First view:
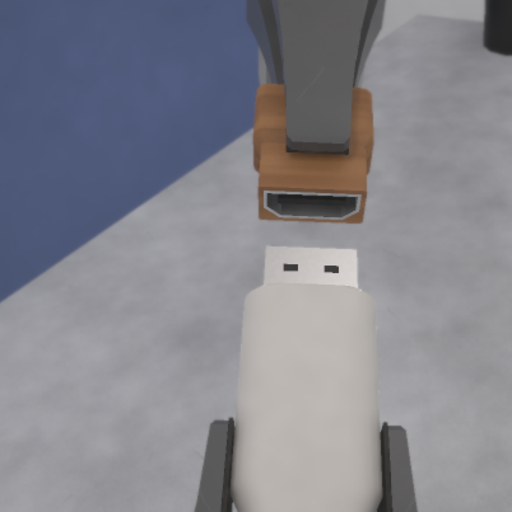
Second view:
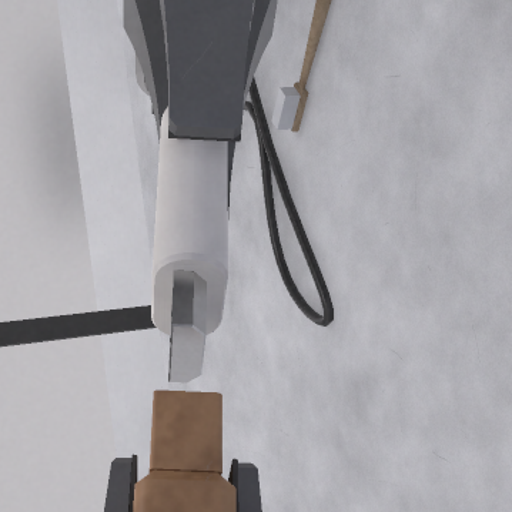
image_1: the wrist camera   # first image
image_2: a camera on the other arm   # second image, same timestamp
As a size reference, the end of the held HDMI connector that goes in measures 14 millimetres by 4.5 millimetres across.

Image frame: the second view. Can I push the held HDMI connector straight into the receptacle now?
Yes. It's lined up and straight, so guide it straight in.
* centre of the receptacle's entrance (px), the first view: [311, 205]
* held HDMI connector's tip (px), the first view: [310, 255]
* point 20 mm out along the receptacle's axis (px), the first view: [309, 305]
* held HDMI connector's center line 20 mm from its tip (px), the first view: [308, 365]
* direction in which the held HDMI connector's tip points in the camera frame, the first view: [0.01, -0.83, 0.56]
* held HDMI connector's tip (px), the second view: [186, 356]
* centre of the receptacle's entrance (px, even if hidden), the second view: [184, 426]
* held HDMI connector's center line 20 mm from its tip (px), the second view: [189, 240]
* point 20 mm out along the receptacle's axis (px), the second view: [188, 298]
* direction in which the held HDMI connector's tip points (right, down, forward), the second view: [-0.02, 0.84, -0.55]
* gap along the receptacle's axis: 10 mm
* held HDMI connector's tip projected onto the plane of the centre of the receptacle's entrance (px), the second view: [184, 426]
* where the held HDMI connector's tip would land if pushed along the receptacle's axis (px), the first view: [311, 205]

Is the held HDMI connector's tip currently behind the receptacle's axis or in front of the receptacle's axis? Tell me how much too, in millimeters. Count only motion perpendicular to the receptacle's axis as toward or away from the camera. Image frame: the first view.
0 mm

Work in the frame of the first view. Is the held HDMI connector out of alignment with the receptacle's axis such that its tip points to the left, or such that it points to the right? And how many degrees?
0°
